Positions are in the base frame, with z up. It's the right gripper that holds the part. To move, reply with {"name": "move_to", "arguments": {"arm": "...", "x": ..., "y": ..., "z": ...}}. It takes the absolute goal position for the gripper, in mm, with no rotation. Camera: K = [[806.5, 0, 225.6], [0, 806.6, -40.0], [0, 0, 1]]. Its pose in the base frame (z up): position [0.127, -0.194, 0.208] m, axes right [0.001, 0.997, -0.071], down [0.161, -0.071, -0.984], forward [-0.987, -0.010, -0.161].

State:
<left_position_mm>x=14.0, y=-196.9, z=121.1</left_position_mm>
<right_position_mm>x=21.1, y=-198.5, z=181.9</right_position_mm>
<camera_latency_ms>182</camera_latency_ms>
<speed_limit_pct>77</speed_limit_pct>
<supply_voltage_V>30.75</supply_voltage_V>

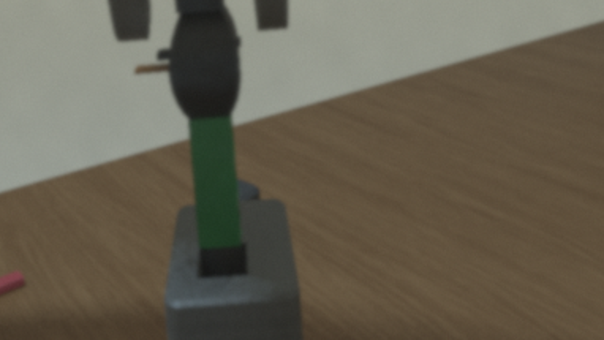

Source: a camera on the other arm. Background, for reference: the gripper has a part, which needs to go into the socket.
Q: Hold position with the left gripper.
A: {"name": "move_to", "arguments": {"arm": "left", "x": 14.0, "y": -196.9, "z": 121.1}}
